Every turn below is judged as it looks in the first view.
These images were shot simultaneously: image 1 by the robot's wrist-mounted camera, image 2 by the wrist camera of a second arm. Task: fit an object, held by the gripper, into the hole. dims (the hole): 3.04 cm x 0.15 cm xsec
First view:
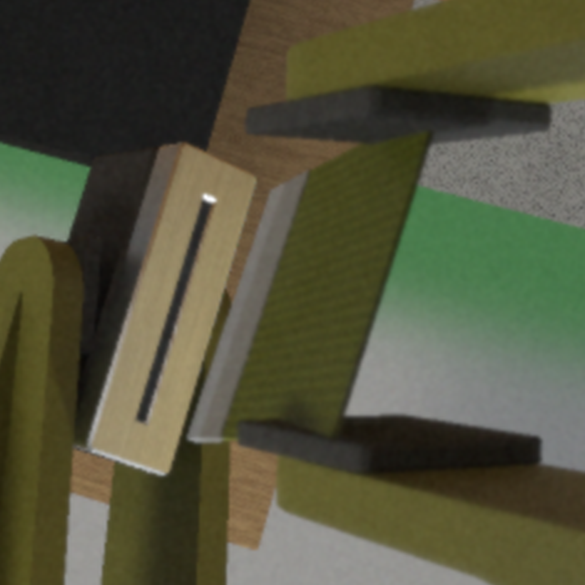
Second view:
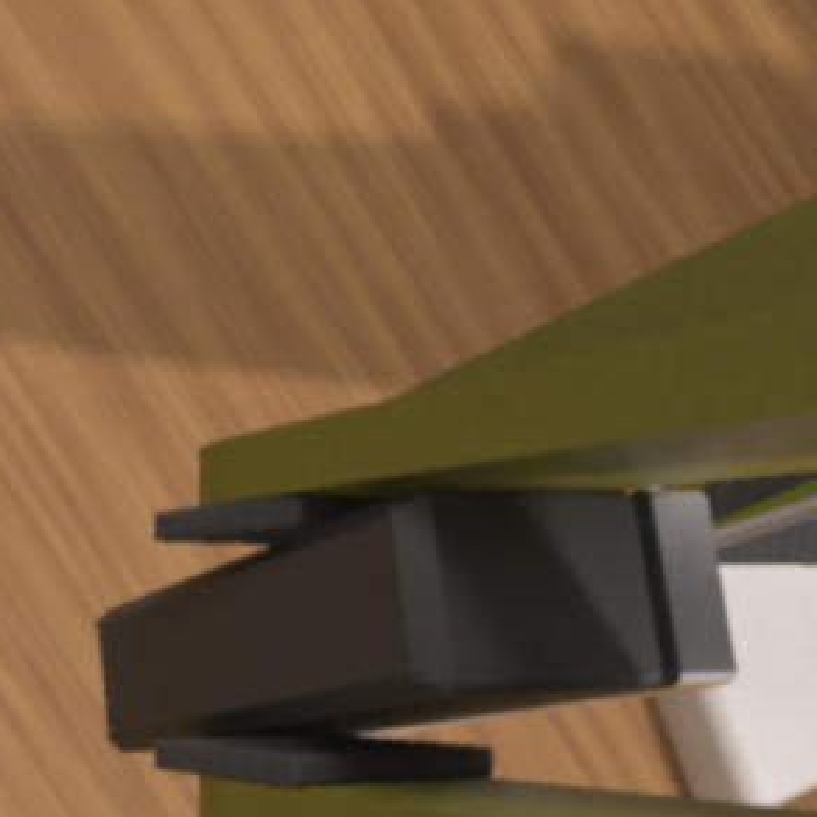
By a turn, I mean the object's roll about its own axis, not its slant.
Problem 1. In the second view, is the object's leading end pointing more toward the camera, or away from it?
toward

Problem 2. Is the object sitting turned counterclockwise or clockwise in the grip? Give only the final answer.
clockwise
